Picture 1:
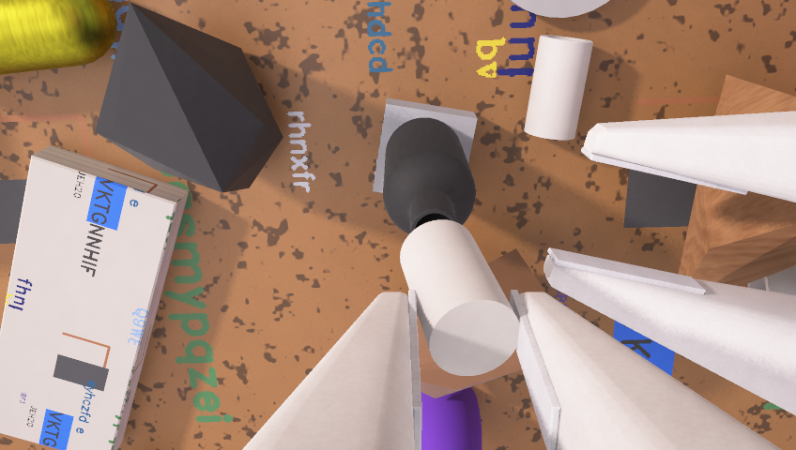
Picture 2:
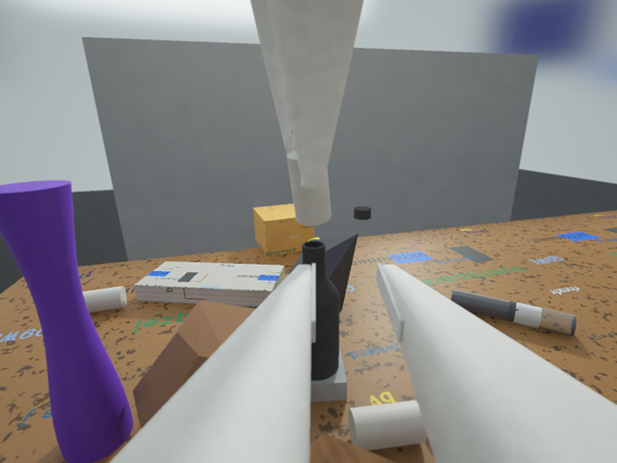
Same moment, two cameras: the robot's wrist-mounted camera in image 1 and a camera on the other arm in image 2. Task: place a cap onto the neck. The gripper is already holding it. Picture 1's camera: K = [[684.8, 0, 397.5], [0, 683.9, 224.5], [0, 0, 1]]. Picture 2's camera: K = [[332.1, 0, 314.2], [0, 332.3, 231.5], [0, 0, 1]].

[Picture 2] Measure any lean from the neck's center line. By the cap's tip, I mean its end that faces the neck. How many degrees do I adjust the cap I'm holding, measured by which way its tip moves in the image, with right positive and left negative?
-5°

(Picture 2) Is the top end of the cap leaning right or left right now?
Left

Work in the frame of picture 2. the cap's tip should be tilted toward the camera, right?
yes

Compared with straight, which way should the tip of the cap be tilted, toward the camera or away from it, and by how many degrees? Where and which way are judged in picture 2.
Toward the camera, 11°

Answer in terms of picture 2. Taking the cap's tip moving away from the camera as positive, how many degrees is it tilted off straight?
11°
